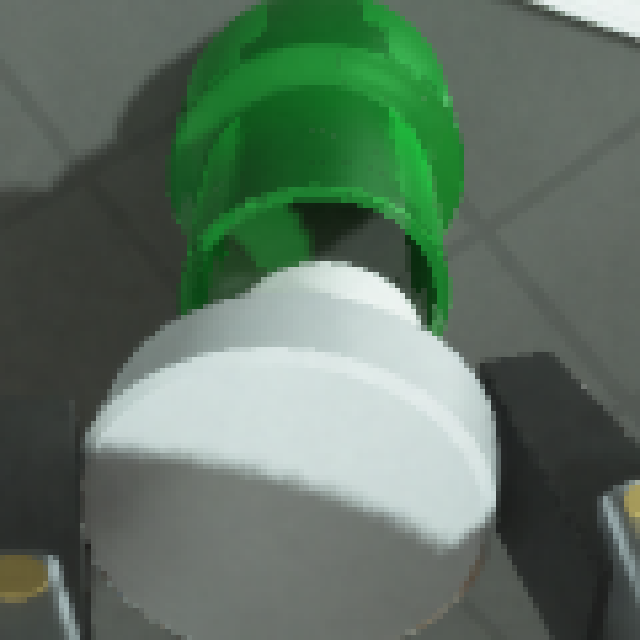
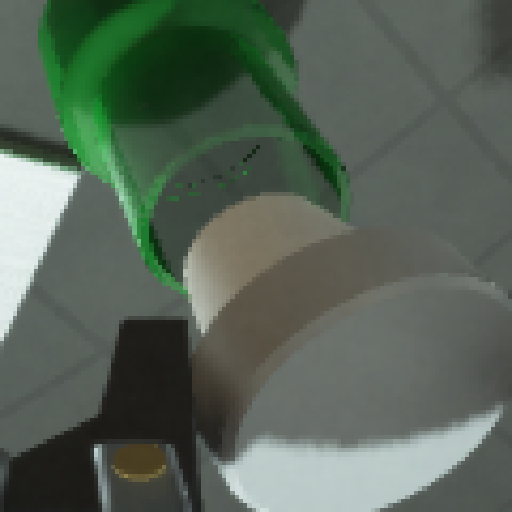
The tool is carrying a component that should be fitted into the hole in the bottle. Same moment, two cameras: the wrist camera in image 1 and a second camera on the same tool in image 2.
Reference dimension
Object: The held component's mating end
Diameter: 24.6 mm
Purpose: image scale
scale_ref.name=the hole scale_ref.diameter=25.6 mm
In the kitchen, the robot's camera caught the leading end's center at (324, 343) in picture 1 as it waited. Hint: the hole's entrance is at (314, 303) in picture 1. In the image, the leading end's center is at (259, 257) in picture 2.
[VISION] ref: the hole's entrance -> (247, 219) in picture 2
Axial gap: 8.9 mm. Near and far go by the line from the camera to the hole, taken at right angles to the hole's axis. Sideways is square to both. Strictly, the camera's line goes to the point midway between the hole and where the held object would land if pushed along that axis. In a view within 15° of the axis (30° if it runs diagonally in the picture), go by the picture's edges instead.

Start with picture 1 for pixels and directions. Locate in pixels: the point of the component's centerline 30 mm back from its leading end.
(282, 509)
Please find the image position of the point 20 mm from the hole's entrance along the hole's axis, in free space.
(312, 397)
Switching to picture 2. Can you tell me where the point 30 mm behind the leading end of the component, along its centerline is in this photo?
(376, 400)
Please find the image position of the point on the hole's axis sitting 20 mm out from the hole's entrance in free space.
(297, 307)
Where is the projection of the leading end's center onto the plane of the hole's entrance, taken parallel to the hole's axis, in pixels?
(238, 220)
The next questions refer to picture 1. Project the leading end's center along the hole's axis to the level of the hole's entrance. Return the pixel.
(325, 304)
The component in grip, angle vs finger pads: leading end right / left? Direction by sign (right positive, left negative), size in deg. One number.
18
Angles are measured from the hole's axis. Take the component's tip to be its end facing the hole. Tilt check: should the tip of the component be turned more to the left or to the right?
left
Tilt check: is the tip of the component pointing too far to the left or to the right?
right
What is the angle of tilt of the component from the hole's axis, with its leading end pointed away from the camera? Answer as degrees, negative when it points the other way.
0
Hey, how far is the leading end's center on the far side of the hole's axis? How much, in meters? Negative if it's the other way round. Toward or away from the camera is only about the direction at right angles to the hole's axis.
0.000
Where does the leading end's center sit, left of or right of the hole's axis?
right
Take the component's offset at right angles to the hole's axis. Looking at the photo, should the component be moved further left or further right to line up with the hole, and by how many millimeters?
Further left, 1 mm
